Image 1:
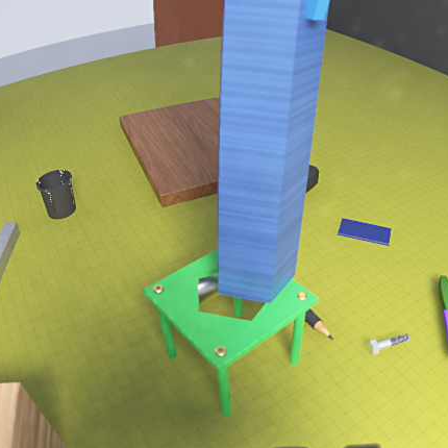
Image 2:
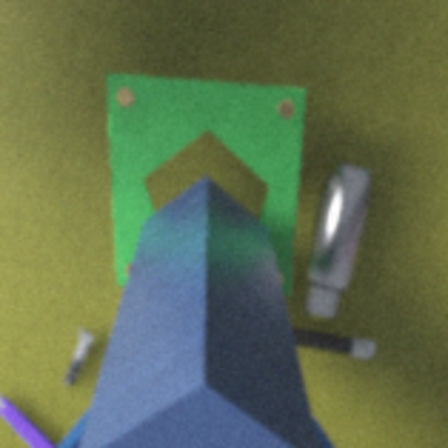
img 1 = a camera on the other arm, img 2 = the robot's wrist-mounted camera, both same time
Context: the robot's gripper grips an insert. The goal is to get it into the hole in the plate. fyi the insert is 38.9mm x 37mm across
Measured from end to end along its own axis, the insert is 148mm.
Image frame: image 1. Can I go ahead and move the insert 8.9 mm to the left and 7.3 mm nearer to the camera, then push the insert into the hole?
Not yet. Swing the insert's rear end 2.2° to the left and 4.2° nearer to the camera, pivoting on its tip. Then make that move, and push it straight in.
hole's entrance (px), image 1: (234, 289)
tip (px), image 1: (252, 276)
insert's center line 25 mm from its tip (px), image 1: (255, 232)
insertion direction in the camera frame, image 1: [-0.06, 0.76, 0.65]
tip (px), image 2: (206, 245)
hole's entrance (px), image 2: (207, 205)
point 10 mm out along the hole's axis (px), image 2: (205, 210)
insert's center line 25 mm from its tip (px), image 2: (205, 269)
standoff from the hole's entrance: 1.8 mm
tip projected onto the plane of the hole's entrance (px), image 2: (206, 244)
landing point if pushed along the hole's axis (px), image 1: (252, 278)
